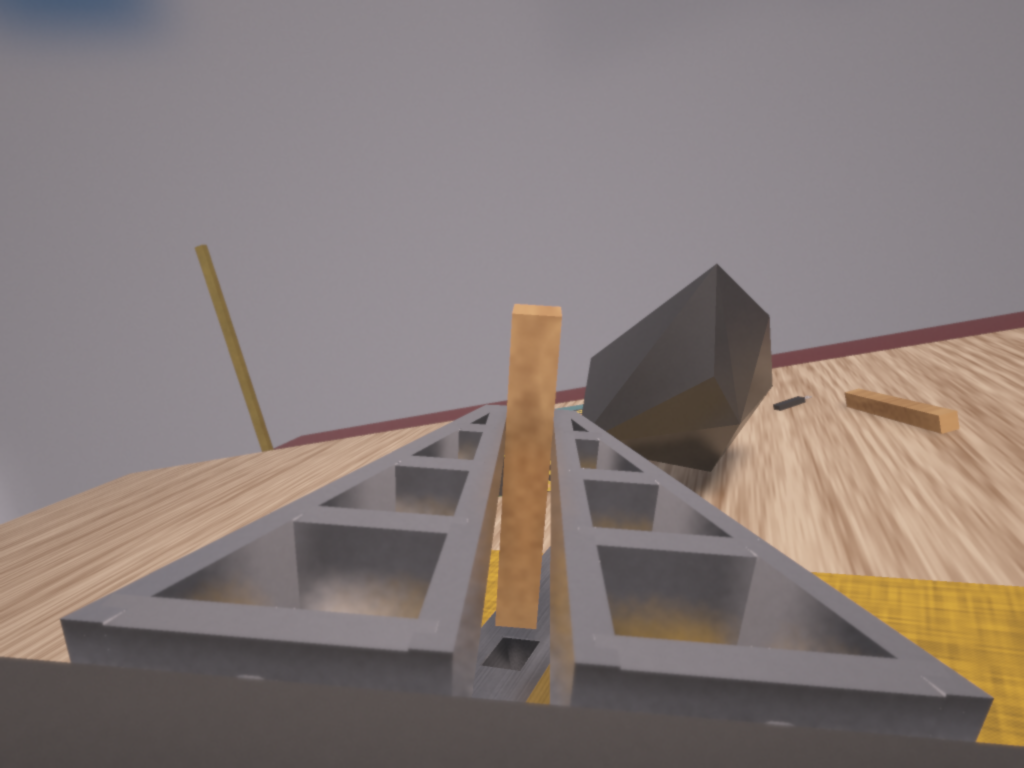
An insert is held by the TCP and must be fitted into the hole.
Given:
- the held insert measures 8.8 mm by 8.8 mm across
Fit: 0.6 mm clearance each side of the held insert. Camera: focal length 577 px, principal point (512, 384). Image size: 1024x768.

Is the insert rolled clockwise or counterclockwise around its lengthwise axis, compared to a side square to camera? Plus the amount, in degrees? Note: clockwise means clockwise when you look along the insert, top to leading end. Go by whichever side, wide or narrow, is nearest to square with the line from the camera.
0°
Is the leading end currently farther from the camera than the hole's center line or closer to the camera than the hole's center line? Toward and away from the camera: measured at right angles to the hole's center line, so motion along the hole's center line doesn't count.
closer
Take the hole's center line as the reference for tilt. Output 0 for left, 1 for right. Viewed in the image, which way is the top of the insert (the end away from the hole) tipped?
1
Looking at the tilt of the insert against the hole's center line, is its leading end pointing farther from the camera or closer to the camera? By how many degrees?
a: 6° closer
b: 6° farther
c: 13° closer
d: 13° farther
d
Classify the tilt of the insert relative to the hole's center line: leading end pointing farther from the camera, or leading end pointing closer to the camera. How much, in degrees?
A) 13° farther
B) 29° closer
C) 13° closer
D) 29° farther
A
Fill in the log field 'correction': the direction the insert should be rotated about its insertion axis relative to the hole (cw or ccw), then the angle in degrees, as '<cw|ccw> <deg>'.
cw 25
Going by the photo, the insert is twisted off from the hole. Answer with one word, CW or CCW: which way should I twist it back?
CW
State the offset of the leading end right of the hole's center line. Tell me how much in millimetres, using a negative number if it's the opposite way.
4
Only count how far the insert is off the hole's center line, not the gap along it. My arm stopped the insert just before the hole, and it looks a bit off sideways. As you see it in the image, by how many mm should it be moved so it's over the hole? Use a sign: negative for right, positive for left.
+4 mm
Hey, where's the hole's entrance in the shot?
(510, 652)
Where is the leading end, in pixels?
(516, 613)
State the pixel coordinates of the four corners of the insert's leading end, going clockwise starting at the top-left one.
(498, 598), (536, 601), (536, 629), (495, 625)
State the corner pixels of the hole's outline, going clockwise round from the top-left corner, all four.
(502, 636), (539, 640), (519, 670), (480, 664)
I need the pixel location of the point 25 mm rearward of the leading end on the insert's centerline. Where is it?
(523, 515)
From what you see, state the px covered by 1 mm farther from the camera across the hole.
2.6
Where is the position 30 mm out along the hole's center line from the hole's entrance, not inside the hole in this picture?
(477, 529)
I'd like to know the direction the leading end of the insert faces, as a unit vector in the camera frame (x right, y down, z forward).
[-0.05, 0.94, 0.33]
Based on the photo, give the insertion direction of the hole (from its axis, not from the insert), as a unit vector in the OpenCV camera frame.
[0.24, 0.96, 0.15]
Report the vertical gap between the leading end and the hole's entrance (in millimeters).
9
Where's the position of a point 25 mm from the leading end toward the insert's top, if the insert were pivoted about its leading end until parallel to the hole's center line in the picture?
(488, 509)
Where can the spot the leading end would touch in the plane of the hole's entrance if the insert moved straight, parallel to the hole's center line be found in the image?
(526, 648)
